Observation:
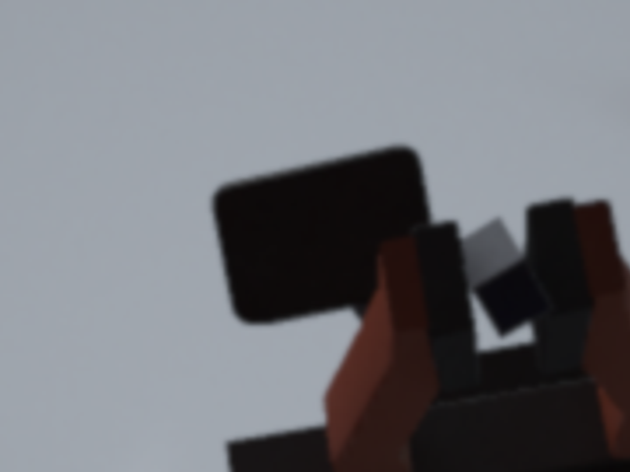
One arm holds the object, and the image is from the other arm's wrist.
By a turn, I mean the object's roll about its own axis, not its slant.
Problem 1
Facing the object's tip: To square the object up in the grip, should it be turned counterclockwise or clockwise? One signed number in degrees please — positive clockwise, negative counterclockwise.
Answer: 21.0
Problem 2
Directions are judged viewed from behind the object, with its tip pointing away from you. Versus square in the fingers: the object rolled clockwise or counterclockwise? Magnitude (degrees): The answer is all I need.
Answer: clockwise, 21.0 degrees
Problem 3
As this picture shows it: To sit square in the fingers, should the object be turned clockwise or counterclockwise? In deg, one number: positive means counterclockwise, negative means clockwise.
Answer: -21.0
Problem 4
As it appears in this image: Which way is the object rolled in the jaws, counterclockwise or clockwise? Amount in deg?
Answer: counterclockwise, 21.0 degrees
